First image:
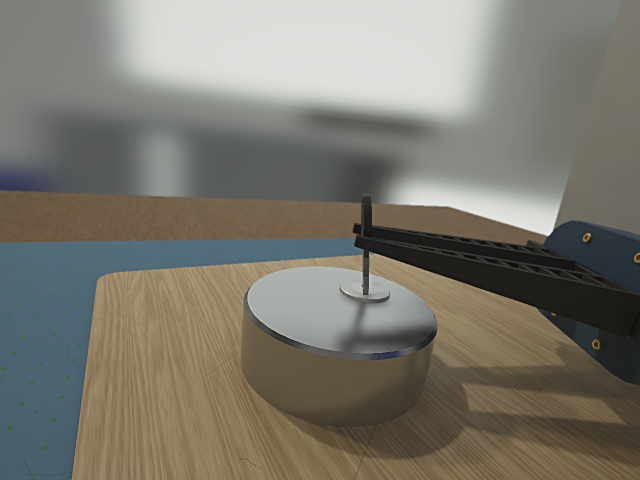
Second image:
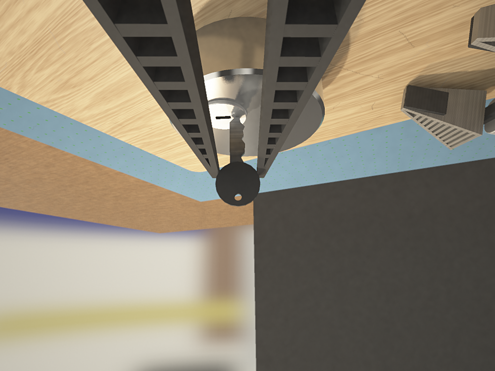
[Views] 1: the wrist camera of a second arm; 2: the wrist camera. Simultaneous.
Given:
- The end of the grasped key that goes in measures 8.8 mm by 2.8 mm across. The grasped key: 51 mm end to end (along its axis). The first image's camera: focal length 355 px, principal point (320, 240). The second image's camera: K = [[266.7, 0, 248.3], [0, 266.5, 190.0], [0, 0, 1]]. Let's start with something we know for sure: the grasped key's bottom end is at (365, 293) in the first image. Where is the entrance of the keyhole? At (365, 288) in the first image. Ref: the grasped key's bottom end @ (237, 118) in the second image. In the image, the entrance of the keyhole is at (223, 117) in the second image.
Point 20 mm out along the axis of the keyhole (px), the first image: (370, 253)
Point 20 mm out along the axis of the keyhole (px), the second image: (222, 148)

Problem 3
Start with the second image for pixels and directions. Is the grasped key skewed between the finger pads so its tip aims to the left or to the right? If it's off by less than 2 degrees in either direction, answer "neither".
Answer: neither
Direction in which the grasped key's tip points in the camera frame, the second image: [-0.02, -0.99, 0.16]
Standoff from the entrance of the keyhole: 0 mm
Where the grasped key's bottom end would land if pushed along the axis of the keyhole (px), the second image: (237, 117)
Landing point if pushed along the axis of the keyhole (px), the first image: (365, 294)
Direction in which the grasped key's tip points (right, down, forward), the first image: [0.03, 0.96, 0.27]
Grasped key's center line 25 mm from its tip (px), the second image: (237, 159)
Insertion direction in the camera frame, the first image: [-0.11, 0.96, 0.27]
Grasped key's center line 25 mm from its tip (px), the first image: (365, 247)

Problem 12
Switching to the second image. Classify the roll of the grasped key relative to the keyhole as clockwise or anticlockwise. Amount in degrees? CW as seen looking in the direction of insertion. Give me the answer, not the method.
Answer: 5 degrees clockwise

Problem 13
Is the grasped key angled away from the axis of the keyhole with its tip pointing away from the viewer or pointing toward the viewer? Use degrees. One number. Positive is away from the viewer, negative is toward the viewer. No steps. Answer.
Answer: -8
